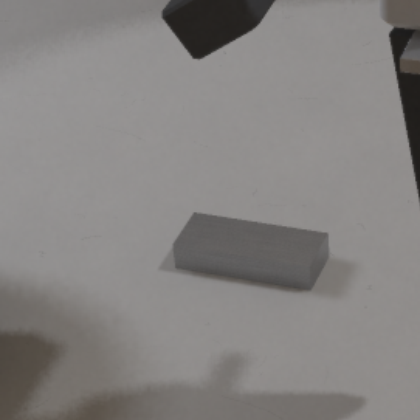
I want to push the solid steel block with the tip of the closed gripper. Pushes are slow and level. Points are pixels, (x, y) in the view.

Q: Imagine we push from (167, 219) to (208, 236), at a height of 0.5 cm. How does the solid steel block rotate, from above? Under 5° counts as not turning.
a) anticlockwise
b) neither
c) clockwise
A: b

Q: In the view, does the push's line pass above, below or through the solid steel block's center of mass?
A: Through it
